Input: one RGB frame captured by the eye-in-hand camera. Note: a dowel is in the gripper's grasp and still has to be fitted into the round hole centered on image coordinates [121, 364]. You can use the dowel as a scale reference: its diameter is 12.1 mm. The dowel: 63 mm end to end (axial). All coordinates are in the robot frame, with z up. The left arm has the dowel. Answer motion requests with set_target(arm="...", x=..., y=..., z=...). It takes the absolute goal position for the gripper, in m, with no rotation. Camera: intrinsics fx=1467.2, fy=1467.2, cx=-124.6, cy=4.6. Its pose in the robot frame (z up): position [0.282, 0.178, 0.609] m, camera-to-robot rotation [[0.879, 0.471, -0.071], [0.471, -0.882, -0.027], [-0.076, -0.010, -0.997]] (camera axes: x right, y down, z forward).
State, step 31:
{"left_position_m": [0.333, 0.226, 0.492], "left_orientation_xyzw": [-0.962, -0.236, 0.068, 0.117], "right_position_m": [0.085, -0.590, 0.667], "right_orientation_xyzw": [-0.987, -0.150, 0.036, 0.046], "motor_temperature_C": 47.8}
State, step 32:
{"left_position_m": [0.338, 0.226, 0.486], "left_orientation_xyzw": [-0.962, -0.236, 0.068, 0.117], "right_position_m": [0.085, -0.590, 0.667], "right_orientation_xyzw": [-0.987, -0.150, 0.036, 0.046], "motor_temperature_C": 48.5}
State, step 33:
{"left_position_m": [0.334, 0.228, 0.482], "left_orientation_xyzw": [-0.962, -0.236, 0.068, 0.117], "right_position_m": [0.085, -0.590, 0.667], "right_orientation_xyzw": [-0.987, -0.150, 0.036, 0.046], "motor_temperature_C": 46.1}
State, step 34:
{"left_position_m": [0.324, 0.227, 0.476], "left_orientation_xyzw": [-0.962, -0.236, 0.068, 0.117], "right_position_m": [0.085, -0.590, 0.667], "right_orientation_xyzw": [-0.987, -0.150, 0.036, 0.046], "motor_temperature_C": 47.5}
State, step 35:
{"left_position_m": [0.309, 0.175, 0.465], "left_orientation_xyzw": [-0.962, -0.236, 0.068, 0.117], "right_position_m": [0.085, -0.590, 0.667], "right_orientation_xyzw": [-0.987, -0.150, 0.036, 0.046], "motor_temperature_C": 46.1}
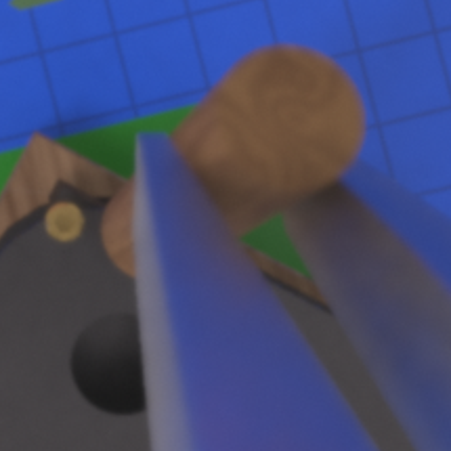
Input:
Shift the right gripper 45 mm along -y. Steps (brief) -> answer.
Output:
Now at [0.085, -0.590, 0.667]
Move by [0.000, -0.045, 0.000]
x: 0.085 + 0.000 = 0.085
y: -0.590 - 0.045 = -0.635
z: 0.667 + 0.000 = 0.667
Final answer: set_target(arm="right", x=0.085, y=-0.635, z=0.667)
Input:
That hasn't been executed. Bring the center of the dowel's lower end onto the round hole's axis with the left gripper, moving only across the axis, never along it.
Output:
set_target(arm="left", x=0.314, y=0.158, z=0.465)
